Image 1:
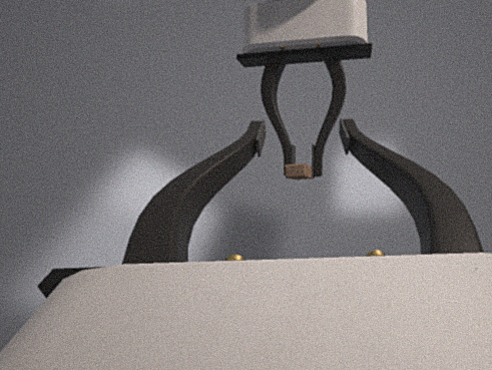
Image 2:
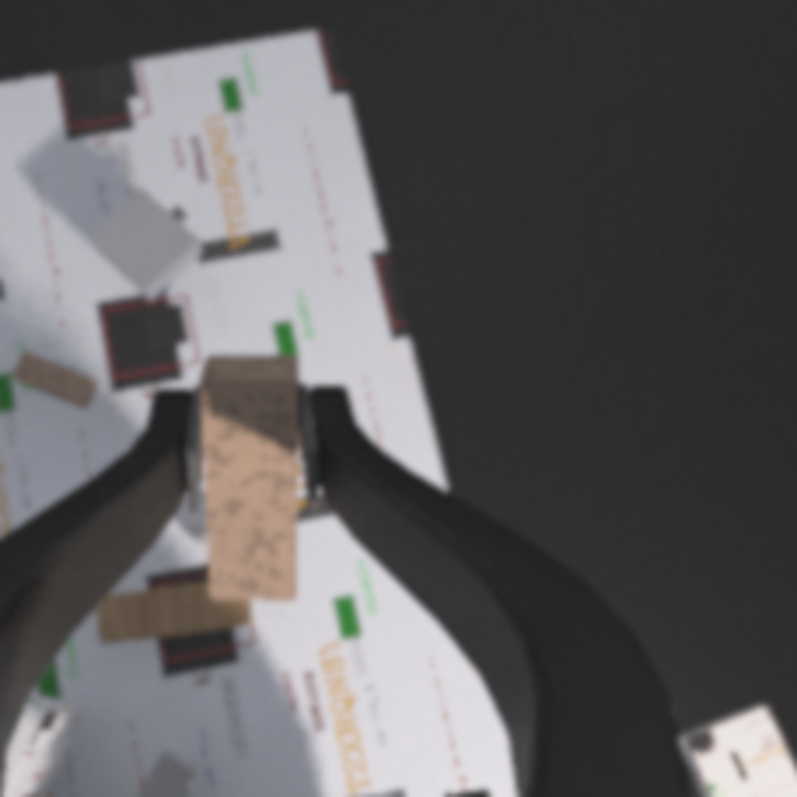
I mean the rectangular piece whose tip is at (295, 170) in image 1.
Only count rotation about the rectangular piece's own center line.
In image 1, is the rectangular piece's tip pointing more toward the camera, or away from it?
toward
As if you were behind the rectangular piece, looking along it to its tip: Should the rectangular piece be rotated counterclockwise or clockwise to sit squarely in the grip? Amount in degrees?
counterclockwise, 4°
